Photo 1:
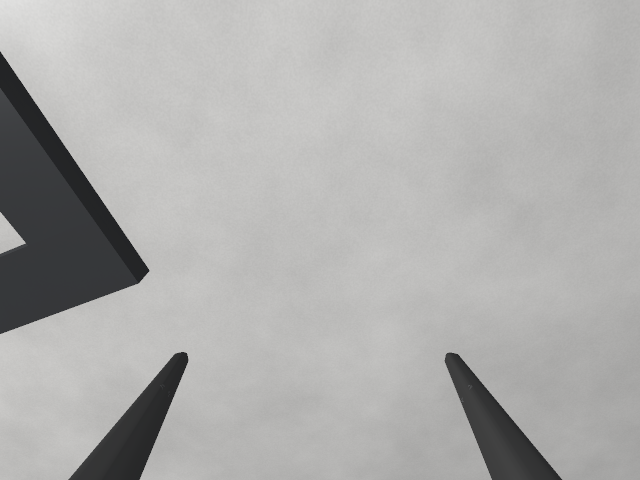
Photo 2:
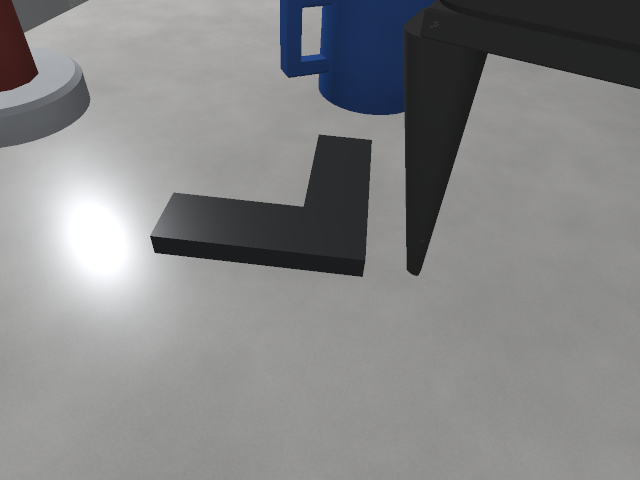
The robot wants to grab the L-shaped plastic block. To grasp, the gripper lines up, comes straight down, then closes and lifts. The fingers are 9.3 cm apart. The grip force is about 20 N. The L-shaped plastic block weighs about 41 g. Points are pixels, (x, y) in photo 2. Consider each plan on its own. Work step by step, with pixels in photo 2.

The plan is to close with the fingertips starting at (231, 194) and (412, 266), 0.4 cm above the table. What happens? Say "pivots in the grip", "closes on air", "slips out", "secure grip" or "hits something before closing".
Way in: clear.
The fingers overlap it by 0.6 cm from their tips.
Width at the pads: 5.0 cm
Once gripped, the pads press on it about 25° from head-on.
Weight: about 41 g
Center of mass: (297, 208), 1.6 cm horizontally from the middle of where it's gripped
The pads can hold that.
Answer: secure grip

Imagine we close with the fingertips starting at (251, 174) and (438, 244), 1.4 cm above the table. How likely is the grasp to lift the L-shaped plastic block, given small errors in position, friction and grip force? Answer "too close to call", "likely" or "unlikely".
Way in: clear.
Between the pads: nothing. They close 0.4 cm short of it.
Answer: unlikely

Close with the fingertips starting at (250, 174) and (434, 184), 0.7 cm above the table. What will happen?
Way in: clear.
The fingers overlap it by 0.3 cm from their tips.
Width at the pads: 2.9 cm
Once gripped, the pads press on it about 5° from head-on.
Weight: about 41 g
Center of mass: (297, 208), 3.0 cm horizontally from the middle of where it's gripped
The pads can hold that.
Answer: It's held firmly, and lifts cleanly.

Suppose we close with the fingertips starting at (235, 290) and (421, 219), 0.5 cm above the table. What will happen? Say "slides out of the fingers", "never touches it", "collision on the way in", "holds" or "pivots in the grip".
Way in: clear.
The fingers overlap it by 0.5 cm from their tips.
They meet a corner or a slope.
That's too steep for friction to hold.
Answer: slides out of the fingers

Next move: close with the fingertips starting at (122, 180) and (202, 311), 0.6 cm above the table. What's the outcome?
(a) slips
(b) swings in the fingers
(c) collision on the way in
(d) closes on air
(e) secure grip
Way in: clear.
The fingers overlap it by 0.4 cm from their tips.
They meet a corner or a slope.
That's too steep for friction to hold.
Answer: a
